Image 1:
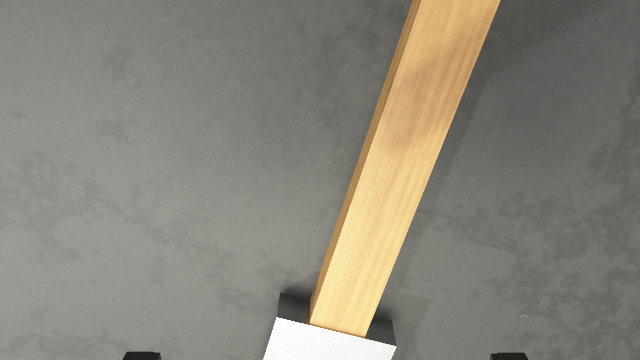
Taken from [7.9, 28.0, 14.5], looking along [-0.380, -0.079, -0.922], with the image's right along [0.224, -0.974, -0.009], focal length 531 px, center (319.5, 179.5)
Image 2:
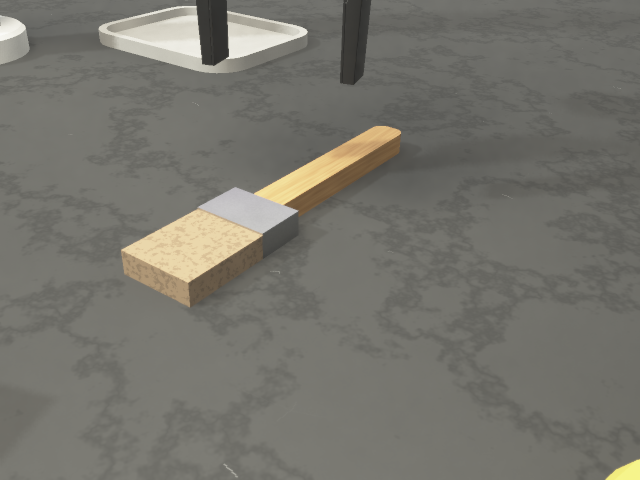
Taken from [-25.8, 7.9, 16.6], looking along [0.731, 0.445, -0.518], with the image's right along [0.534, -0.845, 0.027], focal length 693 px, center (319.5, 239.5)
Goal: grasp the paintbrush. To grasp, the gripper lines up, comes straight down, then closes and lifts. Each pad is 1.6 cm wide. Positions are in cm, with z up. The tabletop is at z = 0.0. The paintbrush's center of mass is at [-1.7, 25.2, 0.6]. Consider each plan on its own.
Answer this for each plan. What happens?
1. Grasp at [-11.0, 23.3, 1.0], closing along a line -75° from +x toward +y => The fingers miss it, and close on air.
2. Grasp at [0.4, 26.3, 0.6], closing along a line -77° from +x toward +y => It's held firmly, and lifts cleanly.
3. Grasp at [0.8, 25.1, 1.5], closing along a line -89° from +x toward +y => The fingers miss it, and close on air.
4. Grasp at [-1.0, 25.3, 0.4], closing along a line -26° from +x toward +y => A finger hits the paintbrush on the way in.
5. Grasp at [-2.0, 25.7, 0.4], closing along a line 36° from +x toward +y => A finger hits the paintbrush on the way in.
